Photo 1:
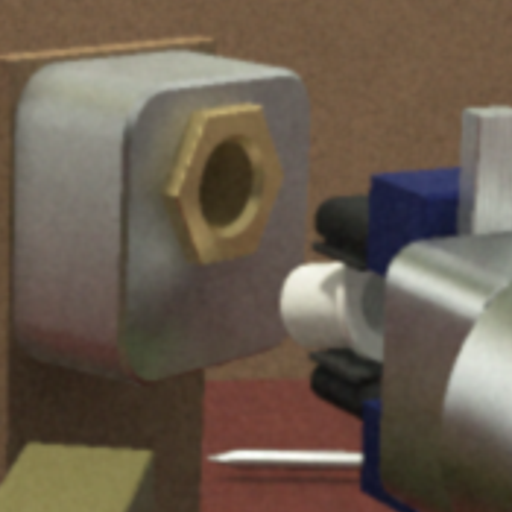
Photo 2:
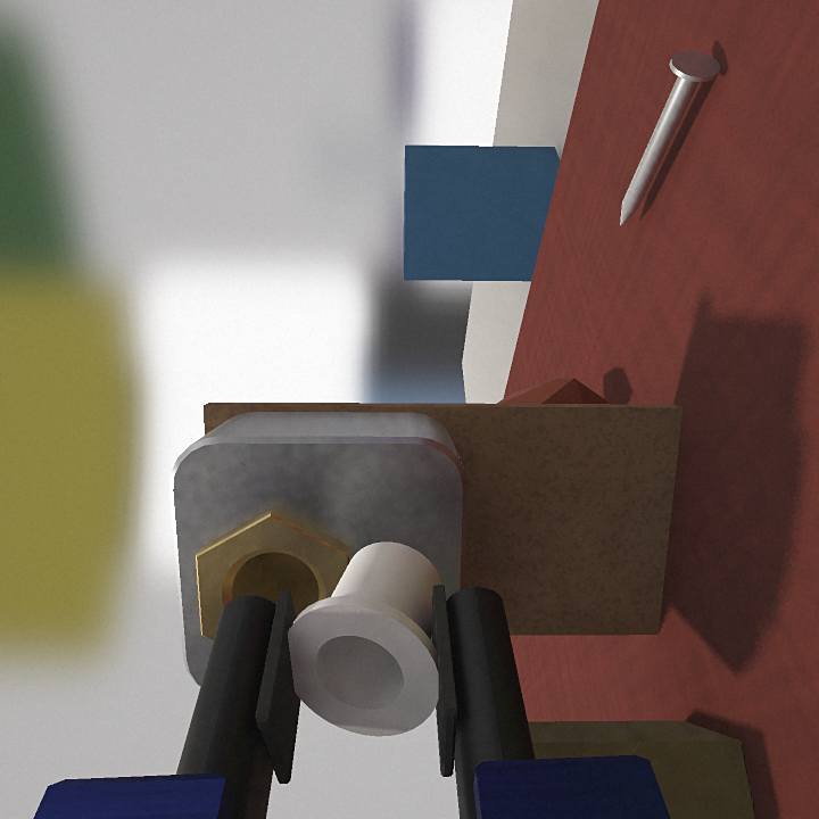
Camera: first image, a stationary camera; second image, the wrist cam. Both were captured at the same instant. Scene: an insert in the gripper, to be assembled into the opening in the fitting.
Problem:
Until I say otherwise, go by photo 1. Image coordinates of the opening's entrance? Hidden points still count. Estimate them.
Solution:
(232, 185)

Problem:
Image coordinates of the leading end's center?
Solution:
(311, 307)

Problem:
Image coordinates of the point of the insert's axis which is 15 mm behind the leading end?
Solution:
(362, 305)

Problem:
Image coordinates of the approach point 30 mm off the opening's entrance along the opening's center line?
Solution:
(351, 210)

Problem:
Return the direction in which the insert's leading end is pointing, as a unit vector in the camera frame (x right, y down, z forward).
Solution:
[-0.83, -0.01, 0.56]

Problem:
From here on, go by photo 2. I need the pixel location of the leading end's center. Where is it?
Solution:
(393, 584)

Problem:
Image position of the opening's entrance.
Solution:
(274, 596)

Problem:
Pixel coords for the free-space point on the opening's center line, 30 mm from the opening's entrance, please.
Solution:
(232, 695)

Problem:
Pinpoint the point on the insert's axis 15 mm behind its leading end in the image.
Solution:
(370, 643)

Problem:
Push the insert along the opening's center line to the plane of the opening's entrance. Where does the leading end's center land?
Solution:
(393, 550)

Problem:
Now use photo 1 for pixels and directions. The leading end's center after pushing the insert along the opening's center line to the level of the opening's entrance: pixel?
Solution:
(257, 294)

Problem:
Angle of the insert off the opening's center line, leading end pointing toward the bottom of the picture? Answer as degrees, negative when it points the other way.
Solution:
11

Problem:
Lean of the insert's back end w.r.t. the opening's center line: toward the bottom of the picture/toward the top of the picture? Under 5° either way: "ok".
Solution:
up

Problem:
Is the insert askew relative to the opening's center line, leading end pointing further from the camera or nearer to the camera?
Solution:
further

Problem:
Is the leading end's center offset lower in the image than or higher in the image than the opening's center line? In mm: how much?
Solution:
21.6 mm lower

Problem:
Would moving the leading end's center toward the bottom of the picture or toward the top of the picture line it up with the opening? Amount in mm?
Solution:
21.6 mm up

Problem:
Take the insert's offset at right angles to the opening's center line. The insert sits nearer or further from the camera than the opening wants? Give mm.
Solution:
Further, 16.6 mm.

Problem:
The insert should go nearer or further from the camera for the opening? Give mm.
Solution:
Nearer, 16.6 mm.
